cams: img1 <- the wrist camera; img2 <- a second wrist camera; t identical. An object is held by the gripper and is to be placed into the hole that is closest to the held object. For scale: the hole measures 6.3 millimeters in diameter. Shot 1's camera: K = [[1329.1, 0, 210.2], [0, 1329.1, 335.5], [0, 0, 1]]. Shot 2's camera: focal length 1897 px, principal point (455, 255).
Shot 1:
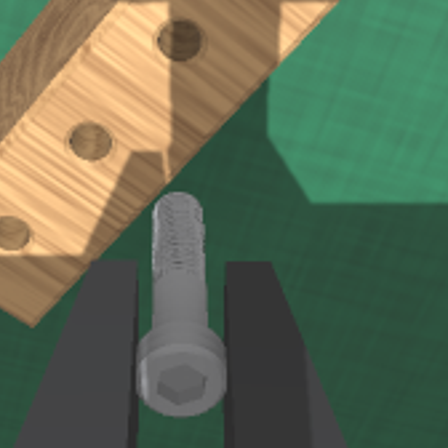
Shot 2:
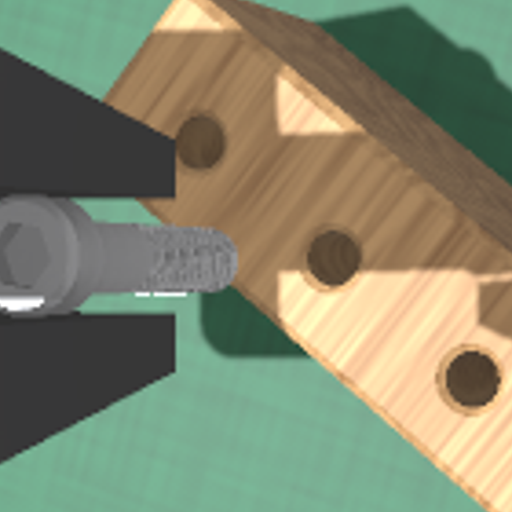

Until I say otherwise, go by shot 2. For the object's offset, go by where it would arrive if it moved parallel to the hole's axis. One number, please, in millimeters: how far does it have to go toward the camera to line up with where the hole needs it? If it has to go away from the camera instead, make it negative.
-3 mm
